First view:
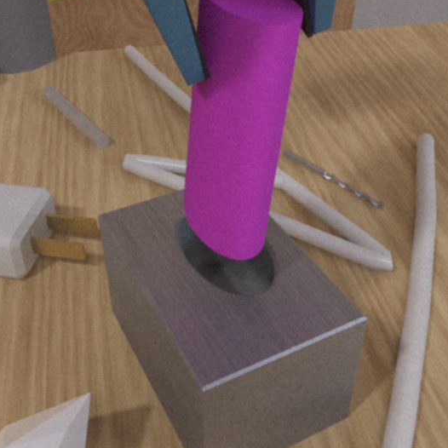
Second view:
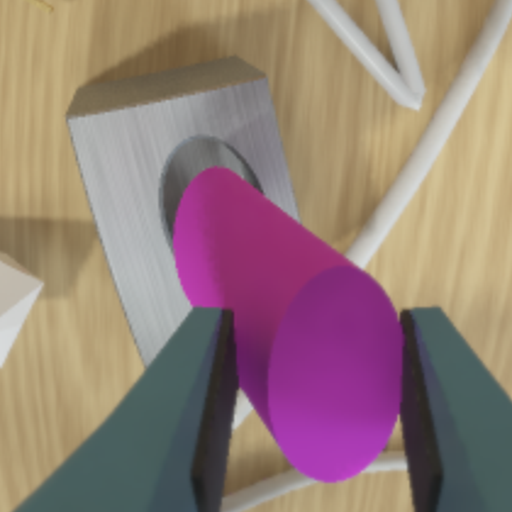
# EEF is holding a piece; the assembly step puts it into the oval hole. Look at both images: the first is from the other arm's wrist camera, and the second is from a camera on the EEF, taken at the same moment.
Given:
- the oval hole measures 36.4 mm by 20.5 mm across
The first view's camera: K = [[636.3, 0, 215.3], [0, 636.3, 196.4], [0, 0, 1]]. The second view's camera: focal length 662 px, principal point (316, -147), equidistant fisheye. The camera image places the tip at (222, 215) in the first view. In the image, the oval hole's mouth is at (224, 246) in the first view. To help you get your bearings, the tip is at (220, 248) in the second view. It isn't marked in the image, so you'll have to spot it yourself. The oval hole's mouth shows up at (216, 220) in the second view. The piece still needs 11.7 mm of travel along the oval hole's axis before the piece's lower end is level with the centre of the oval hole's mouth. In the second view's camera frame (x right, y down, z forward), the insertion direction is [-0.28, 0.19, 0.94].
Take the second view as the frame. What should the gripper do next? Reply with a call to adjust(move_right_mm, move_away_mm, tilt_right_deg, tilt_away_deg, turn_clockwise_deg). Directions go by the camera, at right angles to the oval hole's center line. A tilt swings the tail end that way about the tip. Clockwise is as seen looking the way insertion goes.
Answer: adjust(1.5, -1.3, -7, 0, -11)
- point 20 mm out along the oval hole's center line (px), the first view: (224, 183)
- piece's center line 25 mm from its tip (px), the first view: (233, 125)
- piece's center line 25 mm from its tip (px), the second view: (262, 298)
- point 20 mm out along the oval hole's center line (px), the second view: (232, 256)
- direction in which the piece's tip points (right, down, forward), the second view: [-0.39, 0.22, 0.90]
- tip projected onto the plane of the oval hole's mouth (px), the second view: (212, 228)
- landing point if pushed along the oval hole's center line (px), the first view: (222, 251)
